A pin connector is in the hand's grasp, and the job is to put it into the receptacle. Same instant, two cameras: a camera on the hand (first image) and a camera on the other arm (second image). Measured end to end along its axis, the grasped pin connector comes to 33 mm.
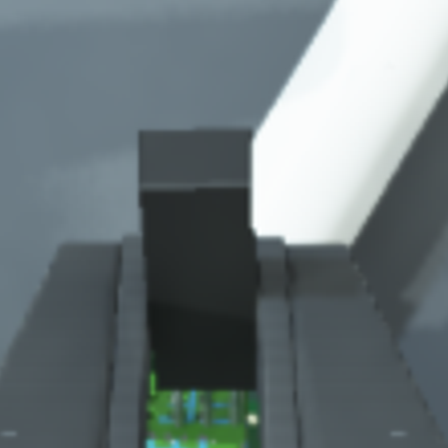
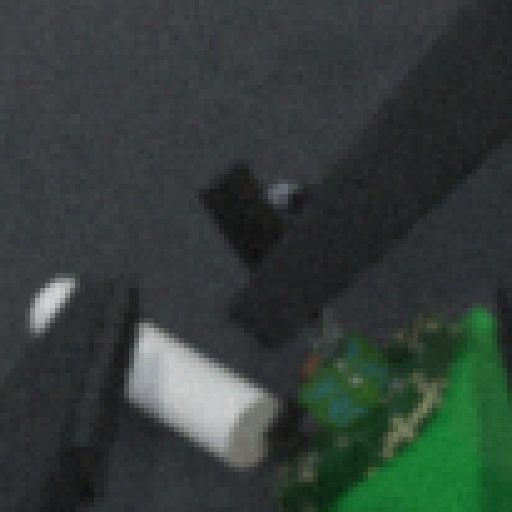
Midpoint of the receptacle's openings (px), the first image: (177, 406)
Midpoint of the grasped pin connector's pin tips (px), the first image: (207, 410)
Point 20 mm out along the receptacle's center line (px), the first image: (174, 219)
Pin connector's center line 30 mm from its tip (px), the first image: (197, 179)
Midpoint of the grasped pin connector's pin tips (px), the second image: (333, 348)
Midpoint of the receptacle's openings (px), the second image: (327, 364)
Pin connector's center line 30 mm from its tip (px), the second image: (229, 189)
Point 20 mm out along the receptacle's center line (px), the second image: (232, 277)
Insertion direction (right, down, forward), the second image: [0.72, 0.67, 0.16]
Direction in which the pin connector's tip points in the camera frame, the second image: [0.53, 0.80, 0.29]
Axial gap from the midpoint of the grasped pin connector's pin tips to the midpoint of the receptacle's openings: 1 mm
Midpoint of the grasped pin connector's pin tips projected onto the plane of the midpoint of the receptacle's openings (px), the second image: (336, 351)
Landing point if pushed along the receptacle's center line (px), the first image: (207, 416)
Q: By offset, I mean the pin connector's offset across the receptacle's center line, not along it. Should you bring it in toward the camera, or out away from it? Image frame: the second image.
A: In toward the camera
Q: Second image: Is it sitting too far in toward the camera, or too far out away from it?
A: Too far out away from it
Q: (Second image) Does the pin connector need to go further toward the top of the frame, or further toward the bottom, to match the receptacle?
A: Further toward the bottom
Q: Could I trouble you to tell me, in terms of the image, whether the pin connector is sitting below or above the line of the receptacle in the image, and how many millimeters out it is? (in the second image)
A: Above, 3 mm
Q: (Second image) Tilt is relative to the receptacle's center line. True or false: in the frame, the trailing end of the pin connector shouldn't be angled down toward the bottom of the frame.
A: False
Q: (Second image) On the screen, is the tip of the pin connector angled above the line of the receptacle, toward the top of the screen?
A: No
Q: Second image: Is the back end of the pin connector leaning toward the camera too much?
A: Yes
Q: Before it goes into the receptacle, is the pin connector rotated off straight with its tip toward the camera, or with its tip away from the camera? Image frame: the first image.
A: It's rotated with its tip away from the camera.
